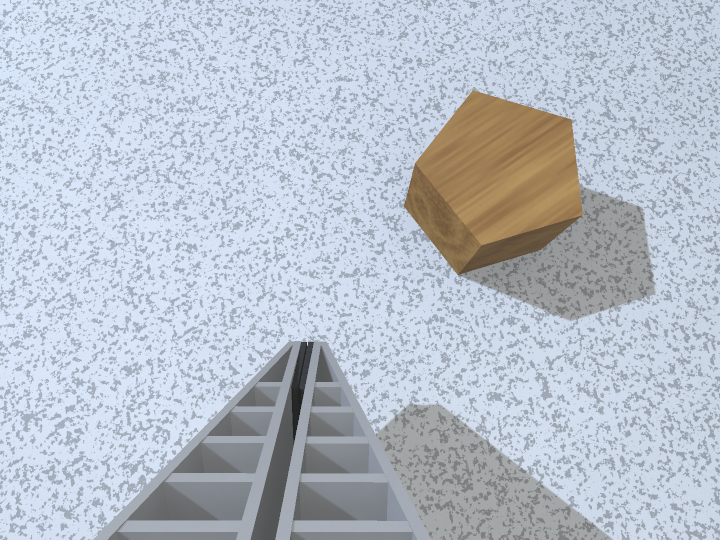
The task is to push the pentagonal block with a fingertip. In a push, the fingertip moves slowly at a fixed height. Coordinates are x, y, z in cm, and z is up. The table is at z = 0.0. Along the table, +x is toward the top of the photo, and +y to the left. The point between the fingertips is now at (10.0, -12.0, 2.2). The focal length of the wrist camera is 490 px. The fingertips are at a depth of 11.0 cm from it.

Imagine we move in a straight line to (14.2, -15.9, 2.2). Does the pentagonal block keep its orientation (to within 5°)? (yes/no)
yes

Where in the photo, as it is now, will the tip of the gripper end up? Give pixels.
(474, 198)
